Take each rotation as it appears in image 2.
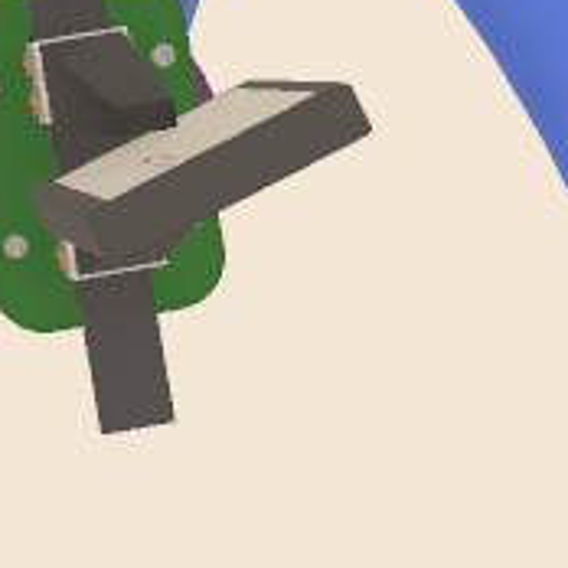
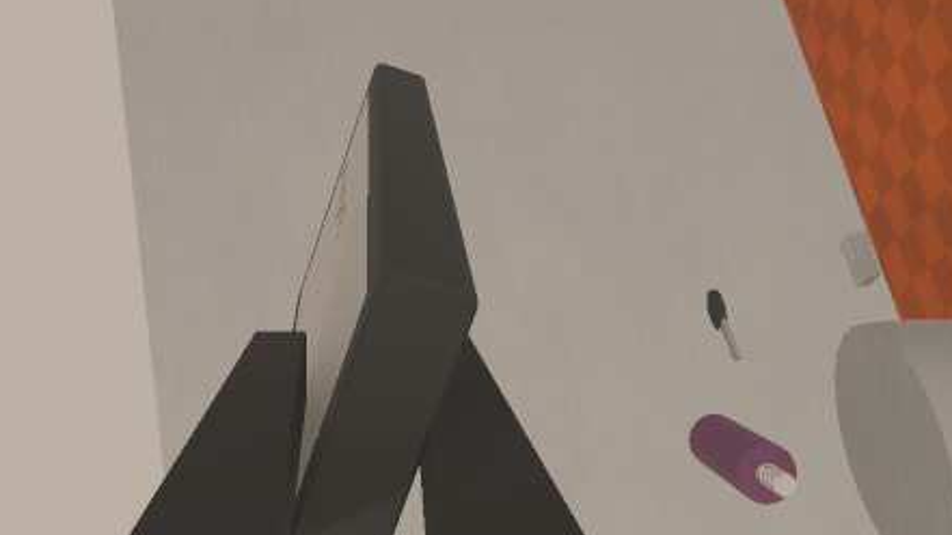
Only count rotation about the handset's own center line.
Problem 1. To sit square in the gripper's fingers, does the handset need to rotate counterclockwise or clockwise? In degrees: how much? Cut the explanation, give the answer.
17° counterclockwise
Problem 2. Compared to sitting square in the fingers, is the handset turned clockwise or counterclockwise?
Clockwise
